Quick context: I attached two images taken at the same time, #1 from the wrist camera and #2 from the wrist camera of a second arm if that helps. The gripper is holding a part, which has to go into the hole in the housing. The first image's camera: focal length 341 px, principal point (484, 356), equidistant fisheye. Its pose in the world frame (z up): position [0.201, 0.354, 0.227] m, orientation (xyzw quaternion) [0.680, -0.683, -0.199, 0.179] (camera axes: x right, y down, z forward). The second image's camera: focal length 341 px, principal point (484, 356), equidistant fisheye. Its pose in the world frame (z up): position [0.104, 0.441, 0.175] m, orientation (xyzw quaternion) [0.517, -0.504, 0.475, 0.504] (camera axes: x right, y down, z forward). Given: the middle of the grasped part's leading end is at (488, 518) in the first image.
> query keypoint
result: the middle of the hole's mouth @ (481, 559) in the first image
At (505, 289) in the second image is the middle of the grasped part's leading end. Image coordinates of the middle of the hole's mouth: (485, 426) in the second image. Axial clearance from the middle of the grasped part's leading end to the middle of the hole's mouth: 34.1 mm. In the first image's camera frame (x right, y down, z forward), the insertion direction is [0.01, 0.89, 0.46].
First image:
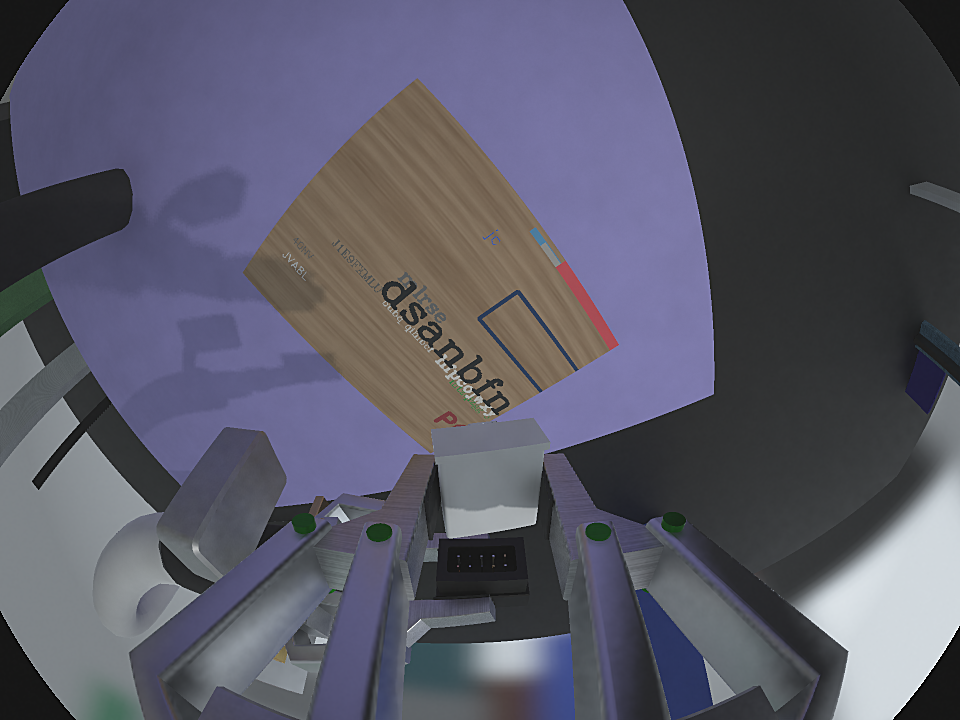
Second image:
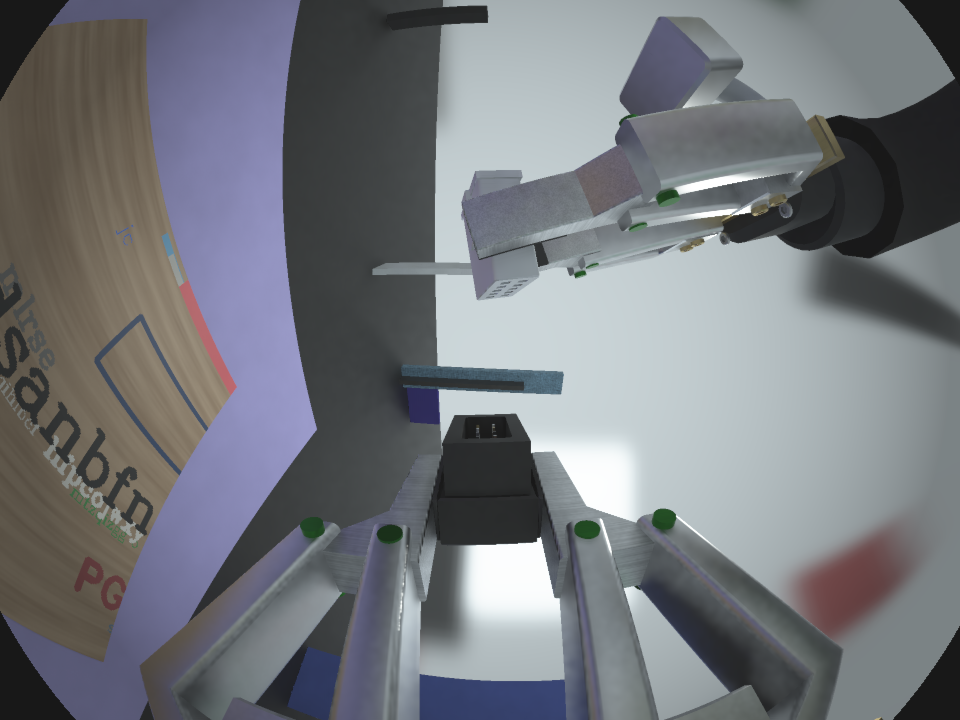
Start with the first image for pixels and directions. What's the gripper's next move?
Tilt the part's rear end 8° toward the viewer, pivoting on its leading end. Twist it 11° clockwise, as seen from its rear end. Move the part 0.0023 m to the left and 0.0058 m away from the viewer. Then slide it straight in.
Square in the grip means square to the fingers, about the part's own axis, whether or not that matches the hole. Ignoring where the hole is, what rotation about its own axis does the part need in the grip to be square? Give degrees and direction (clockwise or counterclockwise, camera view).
13° clockwise
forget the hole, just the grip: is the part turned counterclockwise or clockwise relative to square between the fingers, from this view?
counterclockwise
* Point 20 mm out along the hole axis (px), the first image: (480, 529)
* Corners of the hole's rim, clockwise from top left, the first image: (448, 546), (514, 545), (517, 571), (446, 572)
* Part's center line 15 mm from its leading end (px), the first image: (488, 477)
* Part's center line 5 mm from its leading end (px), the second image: (501, 271)
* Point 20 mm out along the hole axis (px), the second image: (483, 345)
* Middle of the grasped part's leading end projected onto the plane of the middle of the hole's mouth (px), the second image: (508, 423)
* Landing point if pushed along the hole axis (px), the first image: (488, 572)
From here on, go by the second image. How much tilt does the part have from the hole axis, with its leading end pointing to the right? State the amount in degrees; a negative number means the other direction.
8
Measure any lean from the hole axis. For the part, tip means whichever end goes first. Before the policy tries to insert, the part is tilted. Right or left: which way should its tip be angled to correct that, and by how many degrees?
Left, 8 degrees
